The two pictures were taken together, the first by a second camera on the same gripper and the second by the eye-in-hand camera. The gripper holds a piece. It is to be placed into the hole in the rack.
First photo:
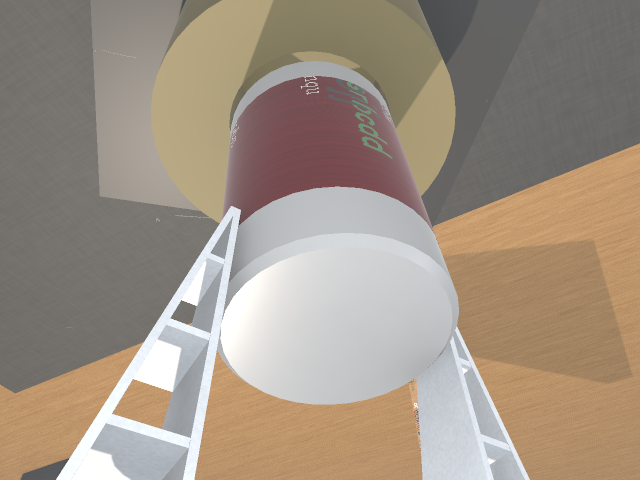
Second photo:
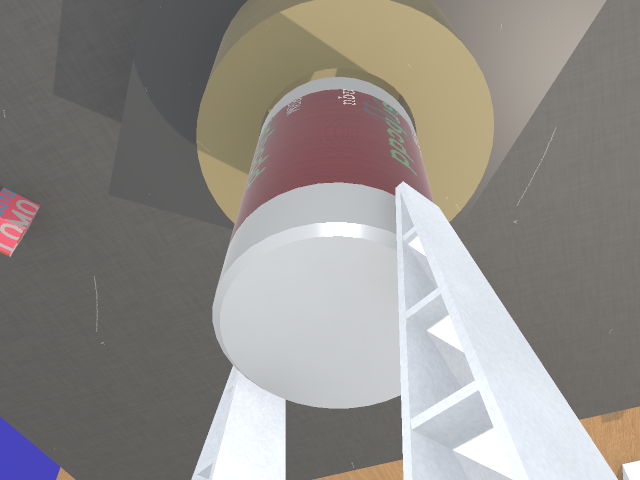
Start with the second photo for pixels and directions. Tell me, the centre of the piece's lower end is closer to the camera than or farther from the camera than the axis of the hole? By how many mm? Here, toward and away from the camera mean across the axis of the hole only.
closer, 0.5 mm
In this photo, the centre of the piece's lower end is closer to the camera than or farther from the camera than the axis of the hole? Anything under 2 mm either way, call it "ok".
ok
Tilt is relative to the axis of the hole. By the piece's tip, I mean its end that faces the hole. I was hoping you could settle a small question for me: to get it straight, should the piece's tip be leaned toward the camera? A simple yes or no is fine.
Yes
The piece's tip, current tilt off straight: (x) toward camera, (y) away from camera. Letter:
y
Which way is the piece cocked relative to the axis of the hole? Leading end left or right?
right
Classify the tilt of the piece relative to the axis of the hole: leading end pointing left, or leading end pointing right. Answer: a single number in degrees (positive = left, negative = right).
-3
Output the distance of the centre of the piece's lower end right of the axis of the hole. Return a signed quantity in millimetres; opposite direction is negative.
-0.4
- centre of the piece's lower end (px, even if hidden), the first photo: (311, 136)
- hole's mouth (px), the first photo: (310, 128)
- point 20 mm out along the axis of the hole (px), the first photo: (311, 160)
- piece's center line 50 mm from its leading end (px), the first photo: (322, 222)
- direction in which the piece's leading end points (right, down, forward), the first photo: [-0.07, -0.63, 0.77]
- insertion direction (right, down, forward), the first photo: [-0.03, -0.68, 0.73]
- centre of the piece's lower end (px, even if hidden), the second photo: (337, 152)
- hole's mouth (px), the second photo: (337, 145)
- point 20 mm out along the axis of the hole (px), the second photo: (340, 172)
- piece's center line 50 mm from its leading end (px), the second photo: (336, 228)
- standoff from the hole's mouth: 6.4 mm
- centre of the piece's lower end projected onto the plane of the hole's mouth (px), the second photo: (336, 144)
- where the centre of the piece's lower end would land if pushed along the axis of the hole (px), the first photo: (311, 127)
